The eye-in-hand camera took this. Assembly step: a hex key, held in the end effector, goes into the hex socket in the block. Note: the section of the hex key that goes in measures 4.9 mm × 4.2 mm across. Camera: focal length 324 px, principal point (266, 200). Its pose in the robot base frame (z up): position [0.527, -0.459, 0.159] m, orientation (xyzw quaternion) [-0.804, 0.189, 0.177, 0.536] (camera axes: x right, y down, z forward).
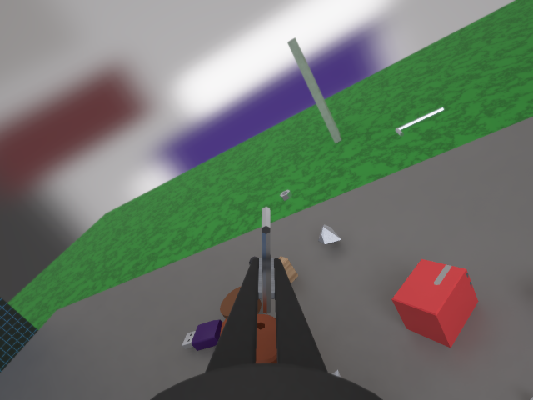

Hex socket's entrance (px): (260, 325)
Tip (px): (266, 311)
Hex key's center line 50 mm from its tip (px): (266, 235)
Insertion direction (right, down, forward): [0.00, 0.91, 0.42]
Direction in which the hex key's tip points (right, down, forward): [0.01, 0.91, 0.41]
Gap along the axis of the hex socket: 12 mm
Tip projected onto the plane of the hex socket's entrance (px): (266, 326)
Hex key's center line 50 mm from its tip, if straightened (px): (266, 235)
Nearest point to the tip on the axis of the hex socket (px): (260, 310)
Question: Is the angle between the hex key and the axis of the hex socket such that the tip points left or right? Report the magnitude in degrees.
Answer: 0 degrees
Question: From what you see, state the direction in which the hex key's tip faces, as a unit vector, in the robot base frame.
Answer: [-0.48, 0.06, -0.88]
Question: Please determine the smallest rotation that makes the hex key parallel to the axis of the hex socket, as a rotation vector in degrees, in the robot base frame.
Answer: [0, 0, 0]
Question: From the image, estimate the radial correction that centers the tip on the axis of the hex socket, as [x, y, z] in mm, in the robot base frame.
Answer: [-3.2, 0.7, 1.8]
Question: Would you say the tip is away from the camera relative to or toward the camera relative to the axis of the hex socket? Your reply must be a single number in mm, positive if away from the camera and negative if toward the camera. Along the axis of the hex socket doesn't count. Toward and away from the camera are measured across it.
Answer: 0
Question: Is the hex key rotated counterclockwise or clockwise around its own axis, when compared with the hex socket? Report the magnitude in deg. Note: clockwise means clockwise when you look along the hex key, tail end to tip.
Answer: Hard to tell from this view: somewhere between 22 degrees clockwise and 15 degrees counterclockwise. I'd look again from closer, or from another side.
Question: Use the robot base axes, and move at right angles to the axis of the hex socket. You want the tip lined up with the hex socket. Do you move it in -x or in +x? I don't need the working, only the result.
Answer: -x
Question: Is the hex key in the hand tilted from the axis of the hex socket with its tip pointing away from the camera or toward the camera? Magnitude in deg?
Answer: 0 degrees
